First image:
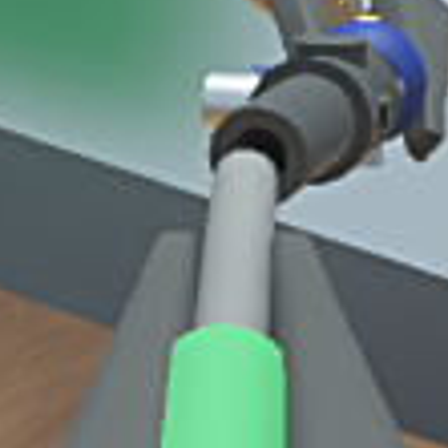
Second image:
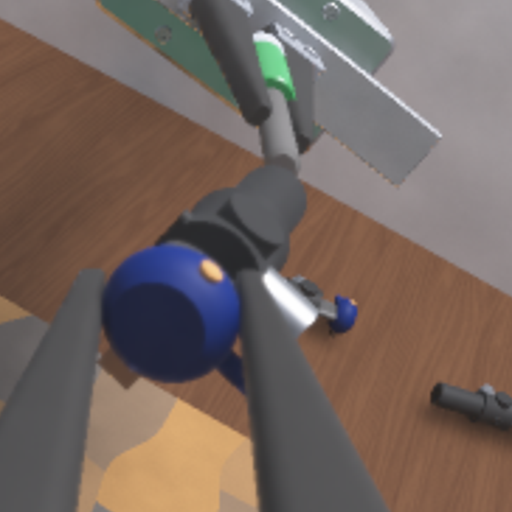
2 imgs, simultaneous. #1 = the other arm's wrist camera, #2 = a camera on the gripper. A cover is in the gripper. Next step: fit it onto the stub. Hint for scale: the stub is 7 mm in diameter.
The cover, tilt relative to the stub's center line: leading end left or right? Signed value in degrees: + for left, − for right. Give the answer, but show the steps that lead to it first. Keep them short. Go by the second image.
Leading end at (272, 199)
50 mm back along its center line: (190, 291)
If it were straight, that would be at (290, 311)
The difference has a component of 95.0 px left
At about 7.11 px/mm, that's 95.0 / 7.11 = 13.4 mm
Its tail end leans asin(13.4 / 50) = 16° that way, so its leading end points right
So: -16
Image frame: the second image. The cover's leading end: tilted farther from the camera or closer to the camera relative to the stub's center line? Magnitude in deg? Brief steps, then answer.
Leading end at (272, 199)
50 mm back along its center line: (190, 291)
If it were straight, that would be at (290, 311)
The difference has a component of 30.6 px closer to the camera
At about 6.51 px/mm, that's 30.6 / 6.51 = 4.7 mm
Its tail end leans asin(4.7 / 50) = 5° that way, so its leading end points farther from the camera
So: 5° farther
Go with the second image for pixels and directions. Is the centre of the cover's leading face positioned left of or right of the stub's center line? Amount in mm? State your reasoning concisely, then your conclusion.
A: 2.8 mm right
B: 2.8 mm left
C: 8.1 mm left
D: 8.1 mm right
Leading end at (272, 199), stub at (282, 166)
Gap along the axis ≈ 14.7 mm
Pushed straight on, it lands at (269, 174)
Its miss has a component of 15.0 px left
Scale that way ≈ 5.29 px/mm
Offset = 15.0 / 5.29 = 2.8 mm
So: B
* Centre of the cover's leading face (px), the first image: (258, 157)
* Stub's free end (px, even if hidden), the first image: (245, 177)
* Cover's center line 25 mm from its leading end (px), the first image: (309, 121)
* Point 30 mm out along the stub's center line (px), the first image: (253, 94)
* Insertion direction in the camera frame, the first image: [-0.03, 0.34, -0.94]
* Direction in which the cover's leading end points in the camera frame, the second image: [0.30, -0.30, 0.91]
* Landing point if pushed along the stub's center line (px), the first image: (254, 201)
